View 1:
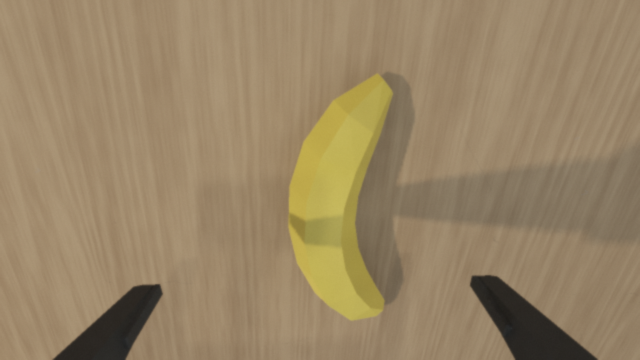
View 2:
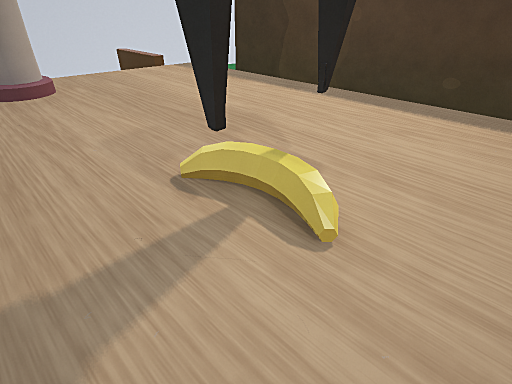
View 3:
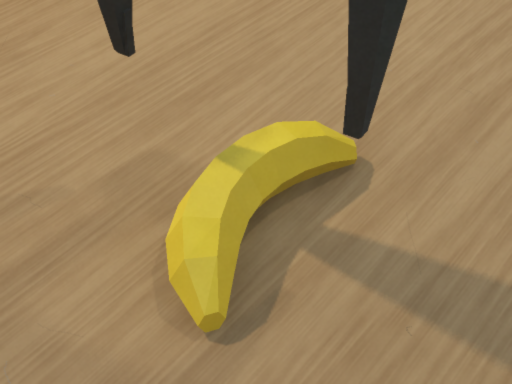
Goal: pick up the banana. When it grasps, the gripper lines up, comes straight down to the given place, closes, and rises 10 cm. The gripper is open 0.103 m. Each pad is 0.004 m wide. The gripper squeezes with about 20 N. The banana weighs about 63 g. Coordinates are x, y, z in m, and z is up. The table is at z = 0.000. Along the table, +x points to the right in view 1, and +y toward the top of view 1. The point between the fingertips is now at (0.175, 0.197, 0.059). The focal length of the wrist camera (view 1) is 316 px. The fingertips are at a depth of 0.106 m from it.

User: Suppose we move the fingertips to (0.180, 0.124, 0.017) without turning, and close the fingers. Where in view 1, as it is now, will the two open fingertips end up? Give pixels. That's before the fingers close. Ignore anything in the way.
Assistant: (231, 336) and (419, 331)

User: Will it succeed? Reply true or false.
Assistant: false
